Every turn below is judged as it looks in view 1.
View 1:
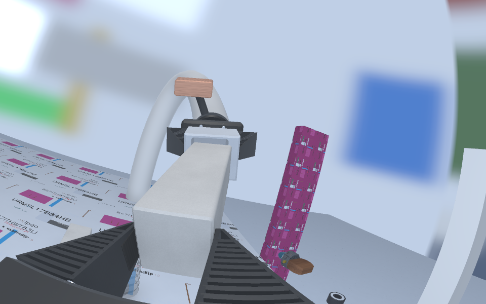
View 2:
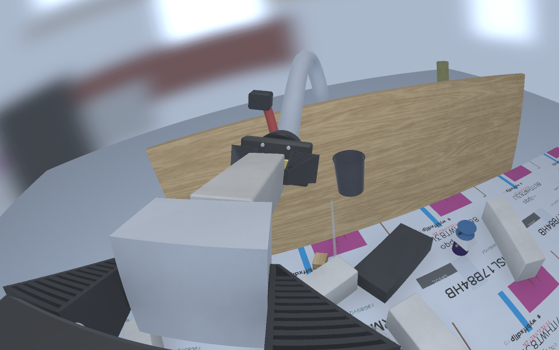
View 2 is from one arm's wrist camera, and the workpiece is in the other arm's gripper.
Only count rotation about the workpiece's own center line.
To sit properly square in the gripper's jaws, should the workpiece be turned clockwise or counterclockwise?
Counterclockwise
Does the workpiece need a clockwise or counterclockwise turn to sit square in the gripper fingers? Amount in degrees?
Counterclockwise, 4°
